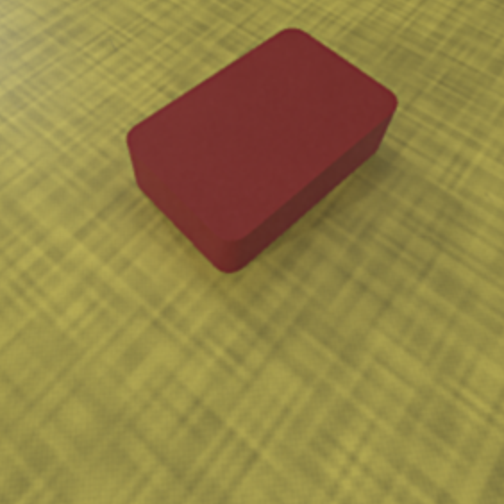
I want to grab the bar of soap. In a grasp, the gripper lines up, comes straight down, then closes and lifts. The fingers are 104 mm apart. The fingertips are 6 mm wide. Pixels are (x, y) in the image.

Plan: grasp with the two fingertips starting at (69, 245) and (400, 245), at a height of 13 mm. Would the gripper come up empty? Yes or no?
Yes
